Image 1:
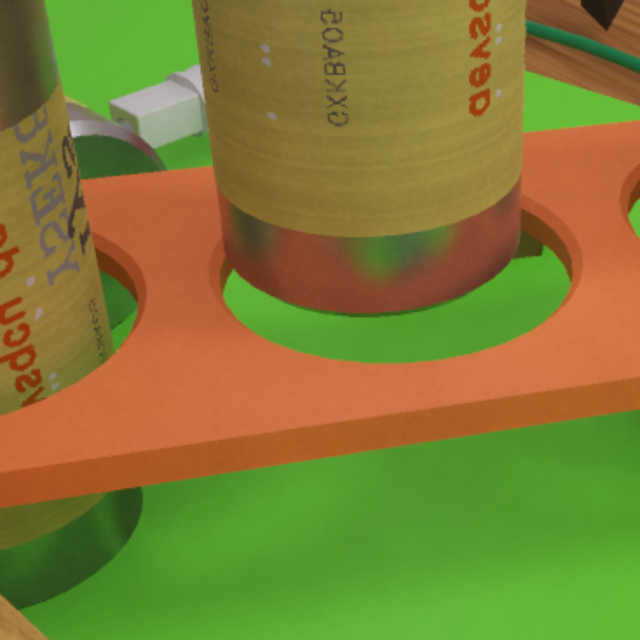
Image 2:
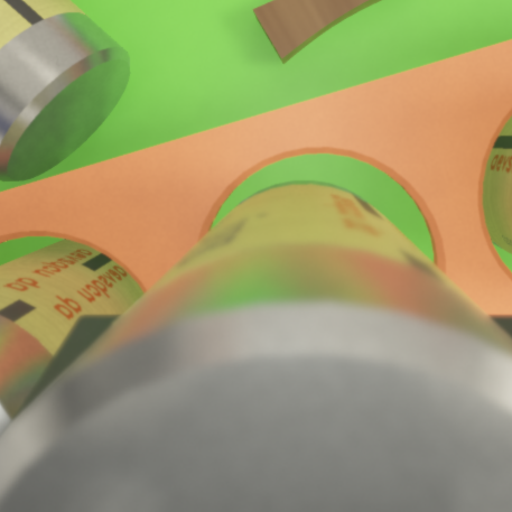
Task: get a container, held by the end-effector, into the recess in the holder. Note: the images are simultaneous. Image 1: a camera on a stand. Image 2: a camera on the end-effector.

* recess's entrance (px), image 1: (397, 257)
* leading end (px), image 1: (373, 244)
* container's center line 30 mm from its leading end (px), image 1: (363, 52)
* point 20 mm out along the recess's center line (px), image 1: (392, 135)
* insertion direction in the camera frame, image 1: [-0.01, 0.80, 0.61]
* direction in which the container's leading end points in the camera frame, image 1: [-0.01, 0.80, 0.61]
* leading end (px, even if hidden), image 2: (304, 279)
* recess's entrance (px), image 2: (319, 273)
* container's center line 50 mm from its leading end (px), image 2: (304, 376)
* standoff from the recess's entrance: 2.4 mm
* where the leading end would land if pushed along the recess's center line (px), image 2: (304, 276)
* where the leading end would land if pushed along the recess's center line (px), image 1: (374, 258)

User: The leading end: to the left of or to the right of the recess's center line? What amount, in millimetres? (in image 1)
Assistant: left, 3.4 mm

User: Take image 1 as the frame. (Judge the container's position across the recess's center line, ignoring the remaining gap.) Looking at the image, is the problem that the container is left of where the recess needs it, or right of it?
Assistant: It's left of it.

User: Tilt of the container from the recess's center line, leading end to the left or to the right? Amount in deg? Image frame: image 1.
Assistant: 0.0°

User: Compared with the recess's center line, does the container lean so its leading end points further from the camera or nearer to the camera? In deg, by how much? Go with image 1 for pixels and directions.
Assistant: 0.0°
